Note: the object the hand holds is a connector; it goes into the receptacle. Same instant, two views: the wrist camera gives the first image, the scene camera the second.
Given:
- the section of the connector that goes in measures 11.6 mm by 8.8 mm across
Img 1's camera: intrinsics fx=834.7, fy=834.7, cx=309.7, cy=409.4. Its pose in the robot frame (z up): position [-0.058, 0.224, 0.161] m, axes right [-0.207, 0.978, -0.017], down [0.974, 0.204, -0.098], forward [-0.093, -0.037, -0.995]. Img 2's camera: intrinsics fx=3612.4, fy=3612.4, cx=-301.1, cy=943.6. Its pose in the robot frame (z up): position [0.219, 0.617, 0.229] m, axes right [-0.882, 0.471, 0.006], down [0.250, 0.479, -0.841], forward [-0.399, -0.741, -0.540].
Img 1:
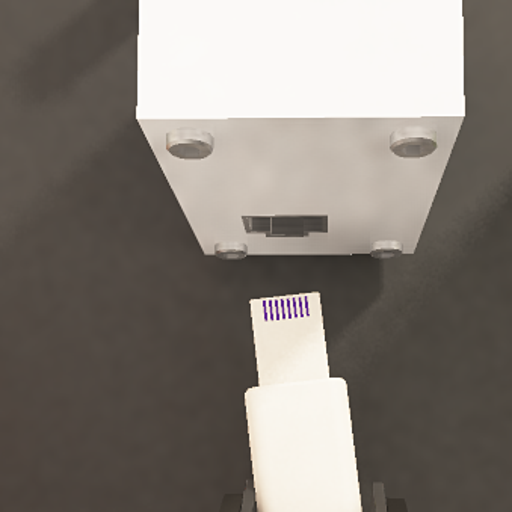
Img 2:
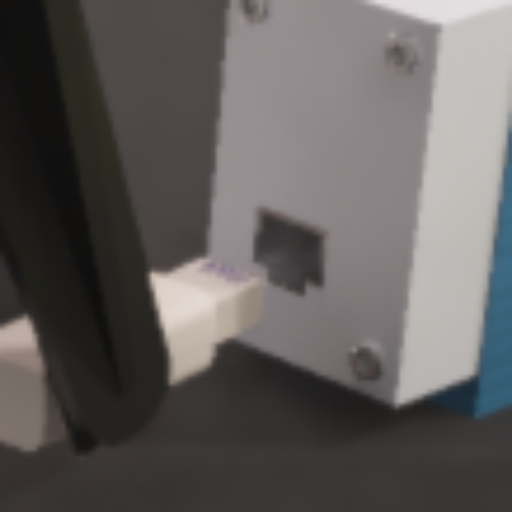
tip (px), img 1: (285, 300)
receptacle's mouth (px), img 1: (285, 224)
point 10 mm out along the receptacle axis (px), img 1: (285, 282)
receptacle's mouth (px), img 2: (290, 246)
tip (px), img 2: (231, 289)
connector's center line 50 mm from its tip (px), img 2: (19, 389)
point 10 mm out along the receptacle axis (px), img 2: (244, 262)
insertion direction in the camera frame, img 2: [0.77, -0.34, 0.54]
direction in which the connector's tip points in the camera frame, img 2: [0.69, -0.39, 0.62]
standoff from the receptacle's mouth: 12.0 mm
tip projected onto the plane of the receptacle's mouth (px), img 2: (286, 270)
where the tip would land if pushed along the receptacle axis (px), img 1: (285, 231)
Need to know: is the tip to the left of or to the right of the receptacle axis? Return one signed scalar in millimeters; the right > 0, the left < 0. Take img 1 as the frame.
-0.1
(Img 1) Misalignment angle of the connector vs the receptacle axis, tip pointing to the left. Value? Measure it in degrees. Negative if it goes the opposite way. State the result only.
7
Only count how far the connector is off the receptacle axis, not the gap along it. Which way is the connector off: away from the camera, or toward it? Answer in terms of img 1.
away
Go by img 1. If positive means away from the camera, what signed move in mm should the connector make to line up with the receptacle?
-3.8 mm
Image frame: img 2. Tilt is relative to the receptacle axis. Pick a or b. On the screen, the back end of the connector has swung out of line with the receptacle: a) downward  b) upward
a
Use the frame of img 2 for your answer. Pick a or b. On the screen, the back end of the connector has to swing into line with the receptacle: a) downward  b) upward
b
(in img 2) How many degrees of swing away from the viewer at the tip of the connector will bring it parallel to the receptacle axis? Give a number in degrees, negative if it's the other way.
-6
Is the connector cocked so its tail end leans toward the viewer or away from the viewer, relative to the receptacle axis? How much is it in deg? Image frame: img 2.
toward, 6°
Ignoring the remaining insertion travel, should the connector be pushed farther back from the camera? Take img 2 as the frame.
No.
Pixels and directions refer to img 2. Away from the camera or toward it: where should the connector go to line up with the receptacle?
Toward it
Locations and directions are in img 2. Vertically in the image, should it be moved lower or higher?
Higher
